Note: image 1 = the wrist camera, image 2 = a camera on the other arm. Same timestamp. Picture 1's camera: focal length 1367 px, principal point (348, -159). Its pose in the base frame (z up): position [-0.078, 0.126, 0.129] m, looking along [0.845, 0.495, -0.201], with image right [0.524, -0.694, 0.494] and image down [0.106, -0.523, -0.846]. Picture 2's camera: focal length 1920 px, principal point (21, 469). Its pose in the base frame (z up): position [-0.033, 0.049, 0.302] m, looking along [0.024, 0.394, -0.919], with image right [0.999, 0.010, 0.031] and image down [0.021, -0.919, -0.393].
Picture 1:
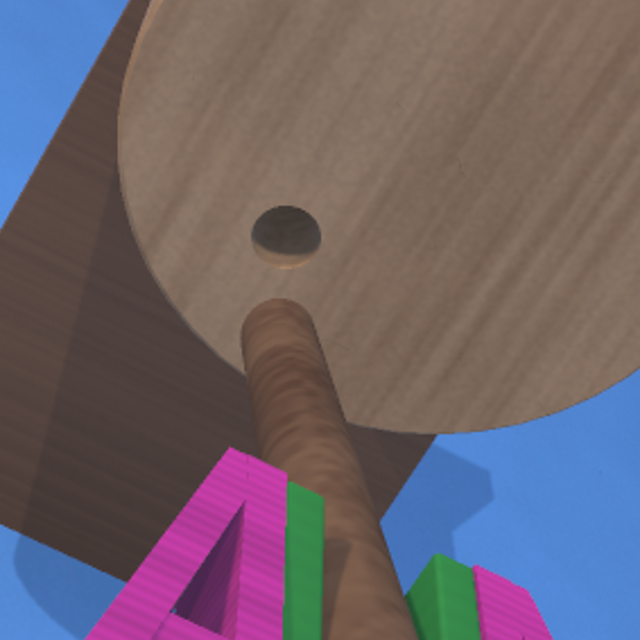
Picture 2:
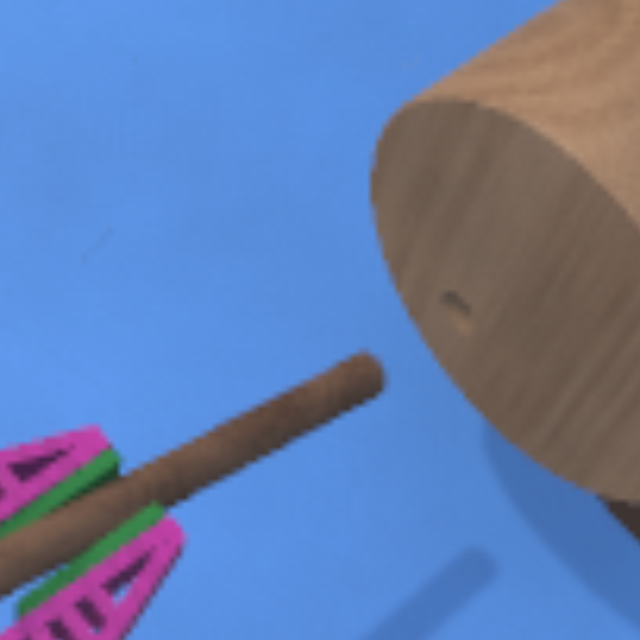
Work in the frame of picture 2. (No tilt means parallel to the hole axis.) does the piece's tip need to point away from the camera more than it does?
no
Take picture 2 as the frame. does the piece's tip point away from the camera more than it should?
yes
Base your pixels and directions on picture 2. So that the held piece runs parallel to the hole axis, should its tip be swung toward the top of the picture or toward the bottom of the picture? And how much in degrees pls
6° up
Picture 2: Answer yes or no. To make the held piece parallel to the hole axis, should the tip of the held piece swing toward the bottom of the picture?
No
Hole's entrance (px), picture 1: (286, 237)
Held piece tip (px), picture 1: (278, 336)
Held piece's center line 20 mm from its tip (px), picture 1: (300, 427)
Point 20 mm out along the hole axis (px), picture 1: (277, 364)
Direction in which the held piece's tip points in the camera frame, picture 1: [-0.13, 0.04, 0.99]
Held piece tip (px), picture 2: (369, 374)
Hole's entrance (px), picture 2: (457, 311)
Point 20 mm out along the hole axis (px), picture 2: (349, 389)
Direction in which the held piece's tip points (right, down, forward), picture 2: [0.77, -0.38, 0.51]
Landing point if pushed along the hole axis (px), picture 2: (457, 311)
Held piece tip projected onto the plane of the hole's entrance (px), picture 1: (285, 236)
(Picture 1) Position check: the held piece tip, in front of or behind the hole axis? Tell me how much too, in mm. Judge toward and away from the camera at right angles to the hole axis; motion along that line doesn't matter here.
0.1 mm in front
